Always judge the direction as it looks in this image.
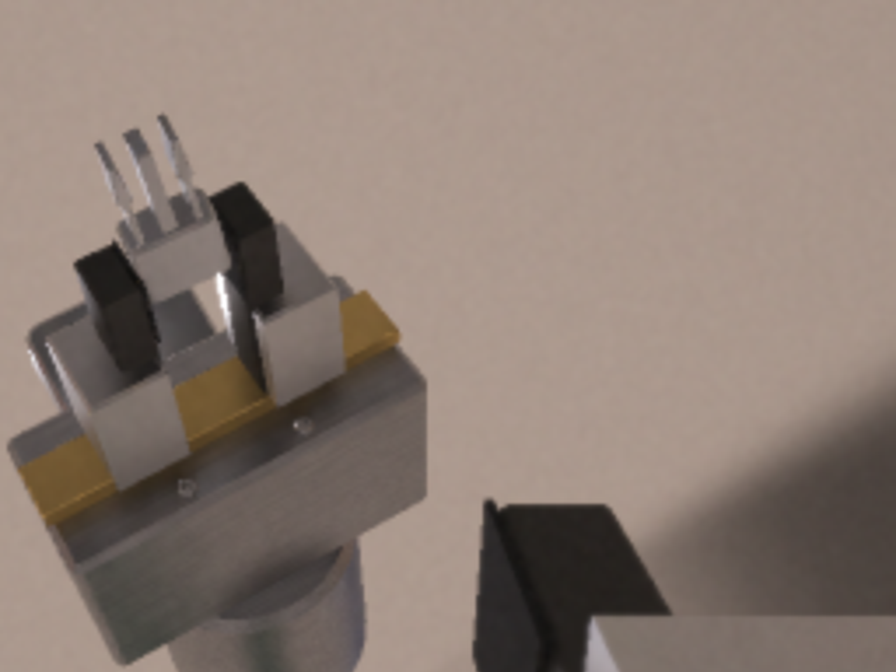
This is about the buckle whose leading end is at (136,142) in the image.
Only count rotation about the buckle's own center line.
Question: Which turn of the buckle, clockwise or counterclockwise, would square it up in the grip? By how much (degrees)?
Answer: counterclockwise, 6.0°
